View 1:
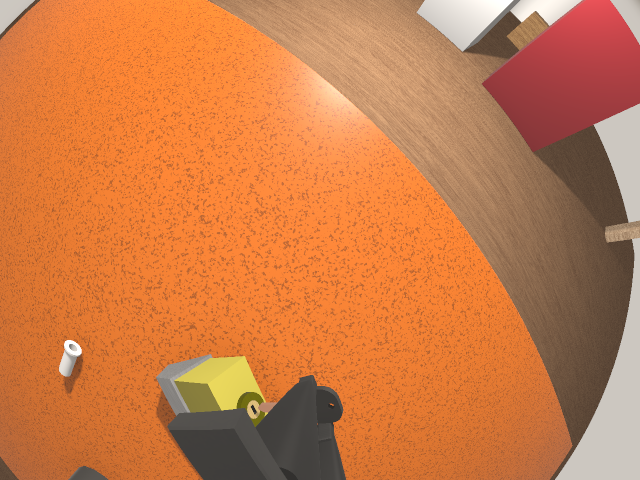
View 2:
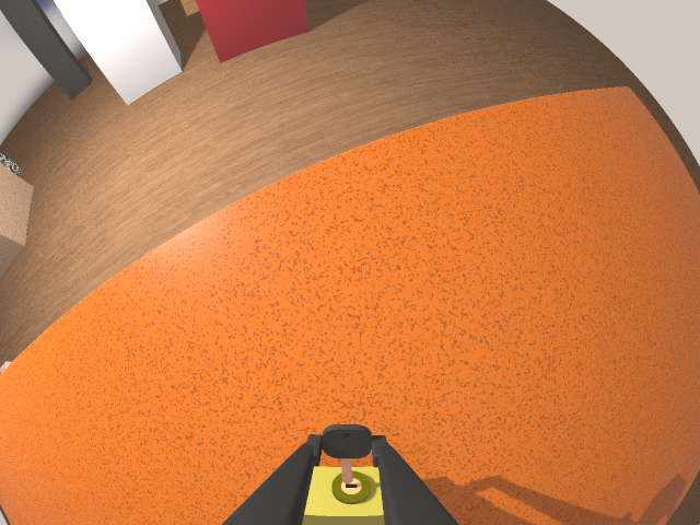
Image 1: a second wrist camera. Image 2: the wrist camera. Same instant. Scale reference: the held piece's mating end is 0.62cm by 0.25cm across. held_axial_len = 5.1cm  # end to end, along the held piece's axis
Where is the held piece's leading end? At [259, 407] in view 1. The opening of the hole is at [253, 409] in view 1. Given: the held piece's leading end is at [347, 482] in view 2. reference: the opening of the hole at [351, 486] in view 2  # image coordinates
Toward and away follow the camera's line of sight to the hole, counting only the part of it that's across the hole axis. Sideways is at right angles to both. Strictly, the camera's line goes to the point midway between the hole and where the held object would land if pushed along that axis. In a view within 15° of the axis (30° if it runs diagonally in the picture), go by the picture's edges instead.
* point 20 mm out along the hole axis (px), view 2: [351, 470]
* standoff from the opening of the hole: 0.006 m
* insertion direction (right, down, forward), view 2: [0.01, 0.96, 0.28]
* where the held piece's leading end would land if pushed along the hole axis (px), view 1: [252, 407]
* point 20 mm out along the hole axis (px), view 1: [280, 410]
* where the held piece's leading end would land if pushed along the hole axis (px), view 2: [347, 486]
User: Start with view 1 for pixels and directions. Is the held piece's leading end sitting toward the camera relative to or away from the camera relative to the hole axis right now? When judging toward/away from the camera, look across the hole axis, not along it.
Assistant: toward
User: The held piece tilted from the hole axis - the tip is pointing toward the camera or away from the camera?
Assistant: toward
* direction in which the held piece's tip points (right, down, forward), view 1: [-0.91, 0.31, 0.27]
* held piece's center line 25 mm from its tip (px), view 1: [295, 407]
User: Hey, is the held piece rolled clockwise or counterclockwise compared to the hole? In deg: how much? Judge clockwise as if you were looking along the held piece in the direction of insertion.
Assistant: Hard to tell from this view: probably between 14° clockwise and 14° counterclockwise. I'd look again from closer, or from another side.
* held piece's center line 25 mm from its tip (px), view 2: [347, 458]
